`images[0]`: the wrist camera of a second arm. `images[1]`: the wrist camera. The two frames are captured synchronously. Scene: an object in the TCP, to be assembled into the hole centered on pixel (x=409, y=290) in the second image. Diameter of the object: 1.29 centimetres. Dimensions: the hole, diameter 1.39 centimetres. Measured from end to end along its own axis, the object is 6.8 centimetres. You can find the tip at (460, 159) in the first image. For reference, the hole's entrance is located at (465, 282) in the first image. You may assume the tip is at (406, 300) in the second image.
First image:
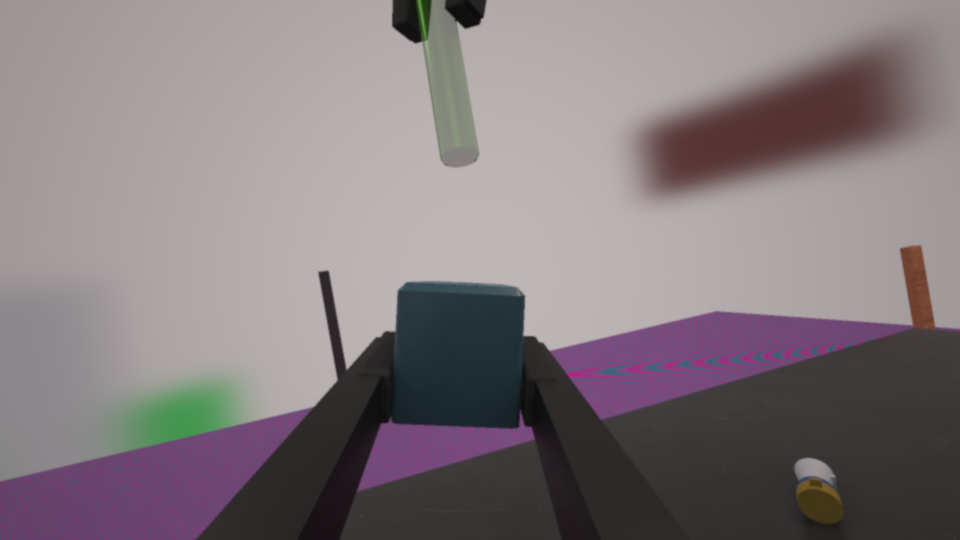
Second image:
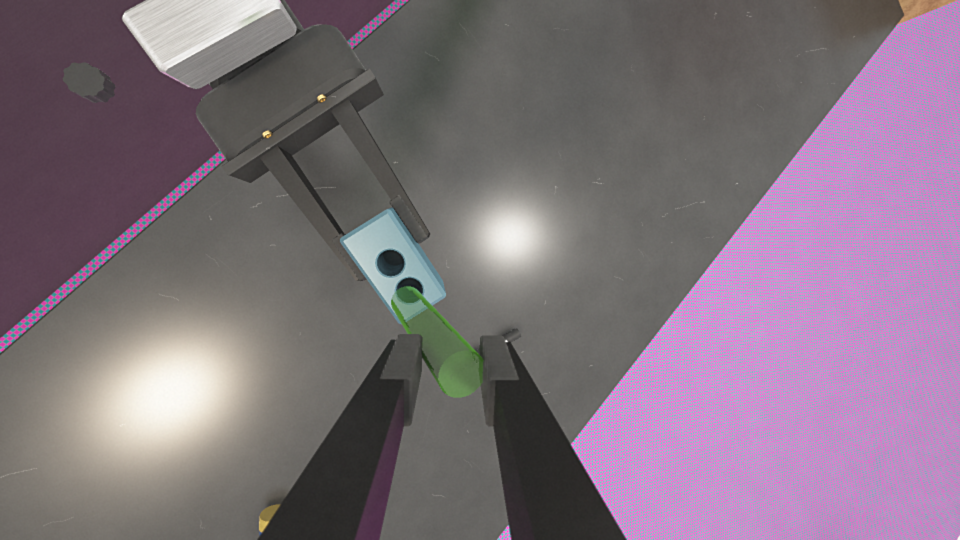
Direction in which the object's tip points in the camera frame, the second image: [-0.38, -0.21, 0.90]
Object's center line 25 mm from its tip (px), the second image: (420, 319)
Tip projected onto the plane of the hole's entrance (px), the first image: (454, 282)
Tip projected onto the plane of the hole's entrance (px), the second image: (409, 279)
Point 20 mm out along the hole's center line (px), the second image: (408, 301)
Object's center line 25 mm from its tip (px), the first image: (449, 90)
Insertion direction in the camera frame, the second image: [-0.14, -0.21, 0.97]

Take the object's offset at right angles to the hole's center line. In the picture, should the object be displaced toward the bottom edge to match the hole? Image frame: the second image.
Yes

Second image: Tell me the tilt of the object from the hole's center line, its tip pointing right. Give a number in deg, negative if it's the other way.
-14

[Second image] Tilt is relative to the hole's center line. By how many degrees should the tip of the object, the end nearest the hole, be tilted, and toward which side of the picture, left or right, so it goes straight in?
14° to the right

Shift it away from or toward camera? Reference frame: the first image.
Away

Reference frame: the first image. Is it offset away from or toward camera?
Toward
